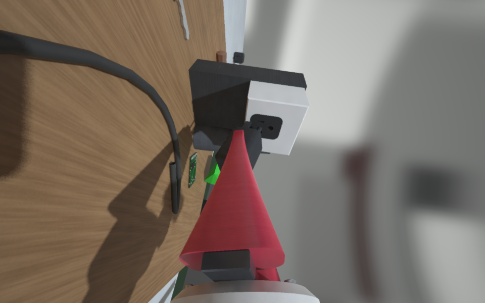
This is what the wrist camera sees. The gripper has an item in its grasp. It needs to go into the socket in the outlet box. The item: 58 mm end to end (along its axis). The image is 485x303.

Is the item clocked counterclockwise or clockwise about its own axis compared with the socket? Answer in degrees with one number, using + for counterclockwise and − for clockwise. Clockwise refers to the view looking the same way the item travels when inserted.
14
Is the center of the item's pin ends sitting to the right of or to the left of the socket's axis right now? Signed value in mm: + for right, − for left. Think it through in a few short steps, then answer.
Tip at (254, 127), socket at (264, 127)
Gap along the axis ≈ 2.4 mm
Pushed straight in, it lands at (254, 126)
Its miss has a component of 10.3 px left
Scale that way ≈ 0.98 px/mm
Offset = 10.3 / 0.98 = 10.5 mm
Answer: -10.5
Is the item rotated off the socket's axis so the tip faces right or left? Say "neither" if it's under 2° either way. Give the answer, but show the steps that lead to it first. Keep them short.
Tip at (254, 127)
20 mm back along its center line: (247, 140)
If it were straight, that would be at (252, 140)
The difference has a component of 5.7 px left
At about 1.06 px/mm, that's 5.7 / 1.06 = 5.4 mm
Its tail end leans asin(5.4 / 20) = 16° that way, so its tip points right
Answer: right
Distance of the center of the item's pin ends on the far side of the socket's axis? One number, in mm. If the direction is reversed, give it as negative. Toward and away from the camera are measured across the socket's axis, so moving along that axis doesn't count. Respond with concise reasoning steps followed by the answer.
Tip at (254, 127), socket at (264, 127)
Gap along the axis ≈ 2.4 mm
Pushed straight in, it lands at (254, 126)
Its miss has a component of 0.9 px to the near side
Scale that way ≈ 0.78 px/mm
Offset = 0.9 / 0.78 = 1.2 mm
Answer: -1.2
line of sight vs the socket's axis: 38°
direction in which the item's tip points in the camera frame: [0.38, -0.68, 0.62]
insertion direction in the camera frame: [0.11, -0.71, 0.69]
